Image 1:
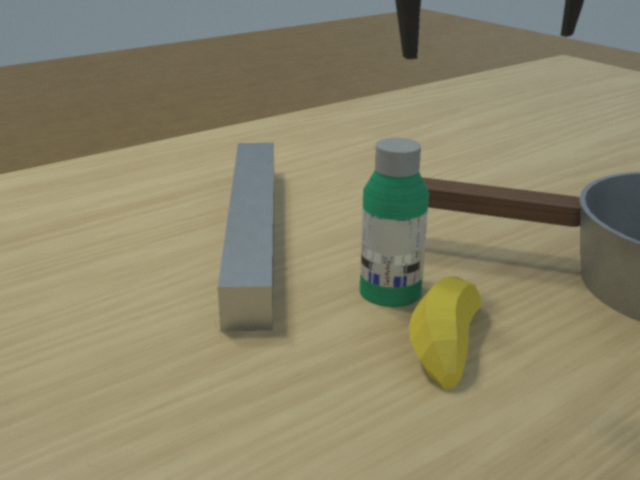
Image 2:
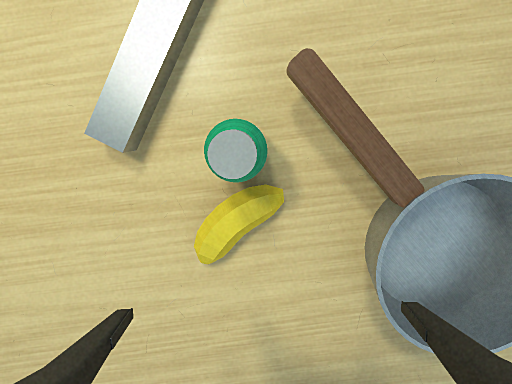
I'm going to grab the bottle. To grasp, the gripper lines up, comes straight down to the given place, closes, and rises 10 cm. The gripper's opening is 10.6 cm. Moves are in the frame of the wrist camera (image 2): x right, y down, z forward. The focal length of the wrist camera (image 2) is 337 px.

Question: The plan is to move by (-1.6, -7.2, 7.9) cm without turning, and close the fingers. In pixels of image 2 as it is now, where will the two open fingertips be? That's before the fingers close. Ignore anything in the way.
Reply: (153, 154) and (320, 149)

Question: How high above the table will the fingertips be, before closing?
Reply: 8.2 cm

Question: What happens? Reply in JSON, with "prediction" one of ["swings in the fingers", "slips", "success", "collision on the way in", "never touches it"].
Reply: {"prediction": "success"}
